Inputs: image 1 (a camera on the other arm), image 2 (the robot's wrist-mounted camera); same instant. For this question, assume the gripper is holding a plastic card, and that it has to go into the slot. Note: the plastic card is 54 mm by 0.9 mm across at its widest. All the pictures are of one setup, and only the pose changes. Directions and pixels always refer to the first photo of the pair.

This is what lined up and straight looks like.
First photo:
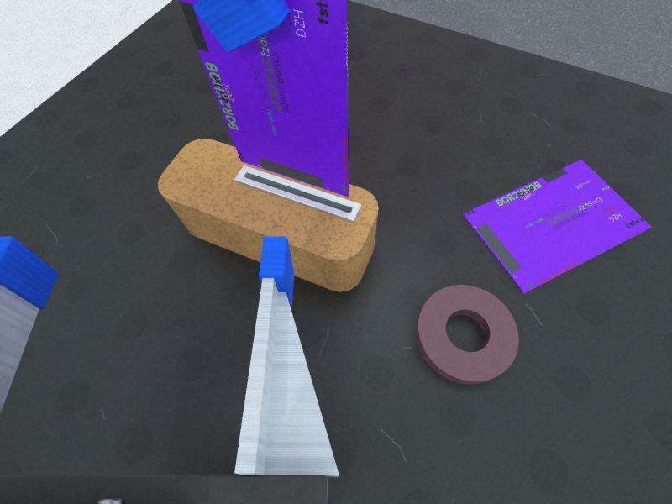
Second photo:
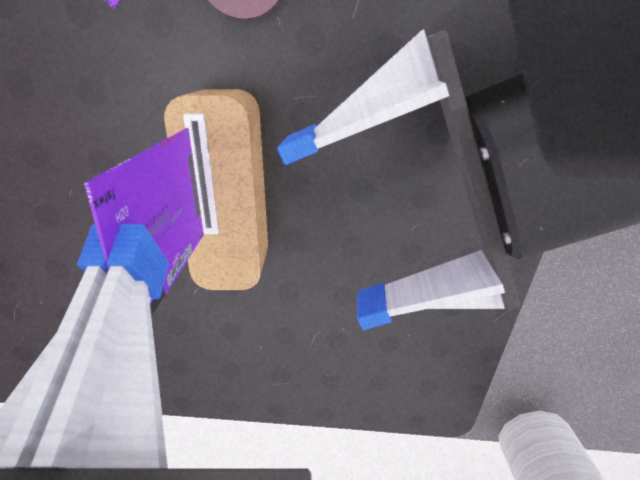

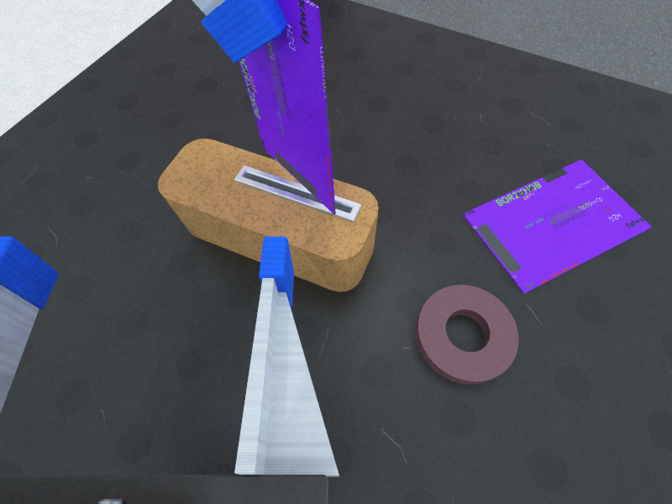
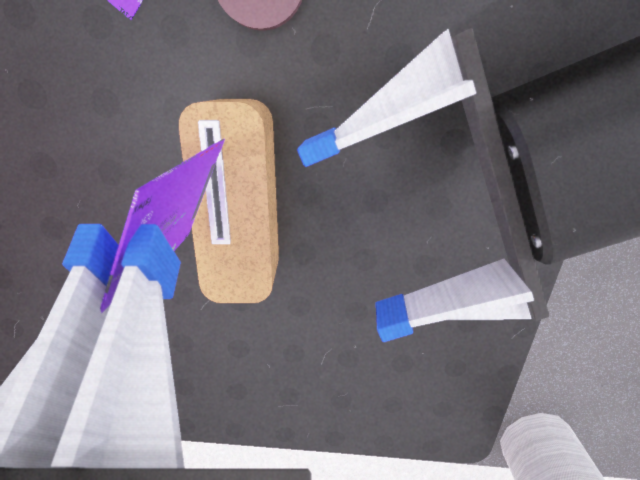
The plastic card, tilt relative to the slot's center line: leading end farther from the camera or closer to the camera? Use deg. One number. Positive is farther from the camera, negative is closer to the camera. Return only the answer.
-3
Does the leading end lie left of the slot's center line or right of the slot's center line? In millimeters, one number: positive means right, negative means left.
1.9
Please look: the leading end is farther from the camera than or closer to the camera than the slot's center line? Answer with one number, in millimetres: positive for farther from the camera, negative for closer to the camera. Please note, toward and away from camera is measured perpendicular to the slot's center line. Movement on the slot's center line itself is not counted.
3.3
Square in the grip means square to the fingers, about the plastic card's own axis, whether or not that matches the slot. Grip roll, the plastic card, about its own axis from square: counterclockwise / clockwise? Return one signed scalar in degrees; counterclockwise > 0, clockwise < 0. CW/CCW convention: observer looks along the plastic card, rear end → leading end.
-26
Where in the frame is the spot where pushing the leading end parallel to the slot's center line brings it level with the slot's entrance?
(298, 184)

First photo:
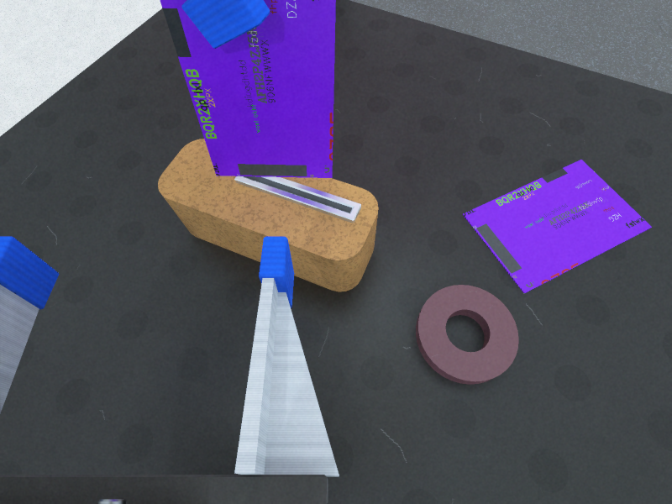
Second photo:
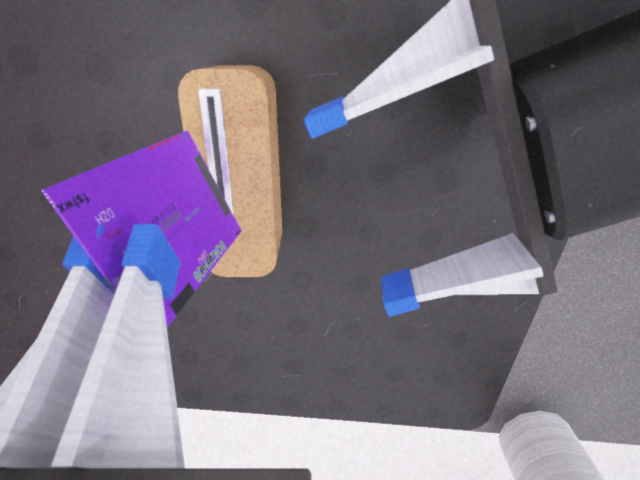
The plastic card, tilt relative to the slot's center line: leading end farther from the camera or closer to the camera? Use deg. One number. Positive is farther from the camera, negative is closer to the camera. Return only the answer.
-6
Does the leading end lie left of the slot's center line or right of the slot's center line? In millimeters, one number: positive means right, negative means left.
-8.2
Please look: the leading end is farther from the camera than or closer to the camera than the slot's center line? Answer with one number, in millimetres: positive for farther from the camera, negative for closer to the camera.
7.3
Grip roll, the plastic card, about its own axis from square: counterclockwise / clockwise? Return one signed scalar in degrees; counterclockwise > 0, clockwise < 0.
23
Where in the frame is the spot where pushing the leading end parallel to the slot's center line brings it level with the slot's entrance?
(276, 182)

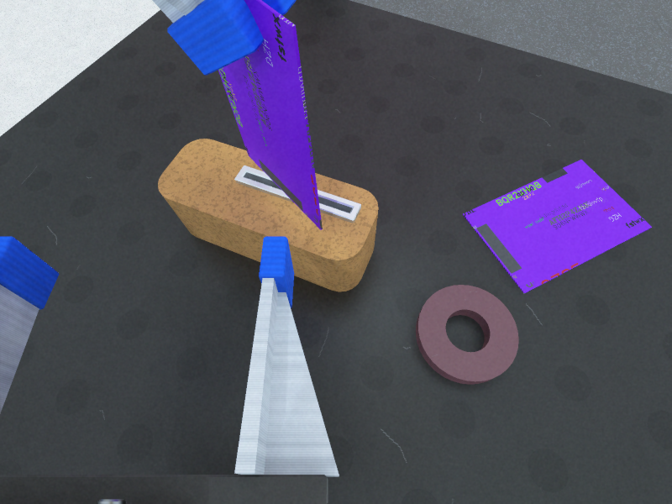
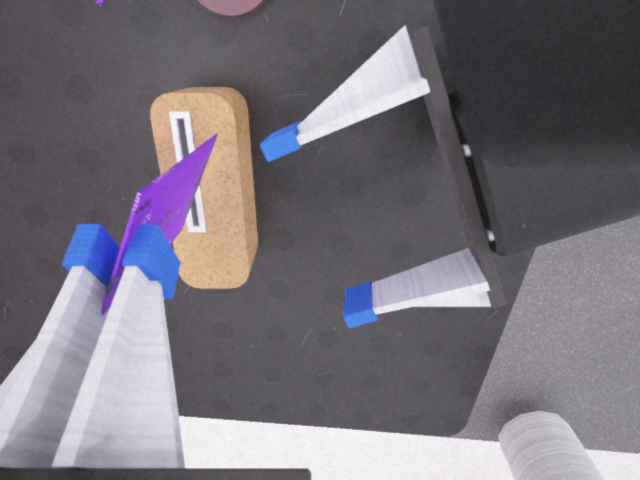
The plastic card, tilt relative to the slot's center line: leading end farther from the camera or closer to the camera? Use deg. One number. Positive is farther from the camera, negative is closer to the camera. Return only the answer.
0
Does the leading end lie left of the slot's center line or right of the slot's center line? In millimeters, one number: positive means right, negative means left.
-5.6
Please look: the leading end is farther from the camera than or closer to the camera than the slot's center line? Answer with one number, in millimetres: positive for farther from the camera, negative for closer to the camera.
-5.3
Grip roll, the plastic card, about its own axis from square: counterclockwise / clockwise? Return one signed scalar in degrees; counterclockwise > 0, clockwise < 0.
-26
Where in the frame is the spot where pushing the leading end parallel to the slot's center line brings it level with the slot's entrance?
(286, 202)

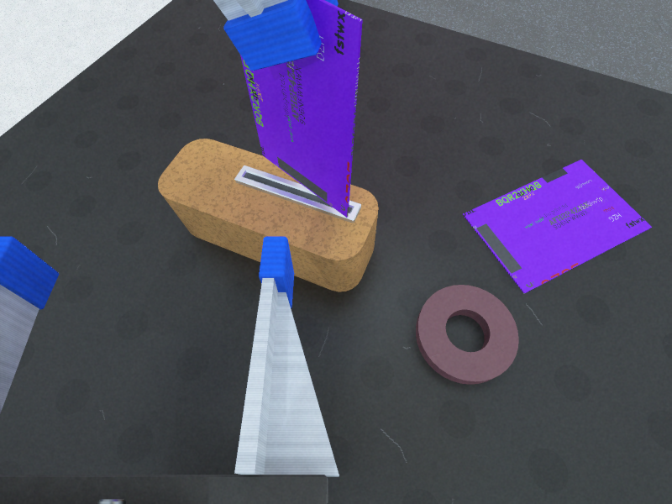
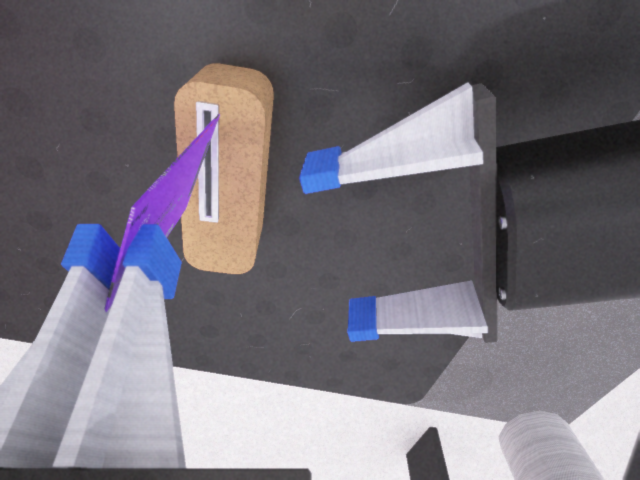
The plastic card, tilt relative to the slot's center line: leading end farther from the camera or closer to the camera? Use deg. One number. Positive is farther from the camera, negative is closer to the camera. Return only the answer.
-1
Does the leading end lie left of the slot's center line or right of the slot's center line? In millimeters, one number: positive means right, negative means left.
3.9
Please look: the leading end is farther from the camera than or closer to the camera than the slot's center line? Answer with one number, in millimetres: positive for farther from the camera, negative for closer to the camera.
0.1
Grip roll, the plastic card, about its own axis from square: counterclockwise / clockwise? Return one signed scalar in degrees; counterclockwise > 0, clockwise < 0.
-27
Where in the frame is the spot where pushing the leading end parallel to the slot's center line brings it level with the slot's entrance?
(304, 189)
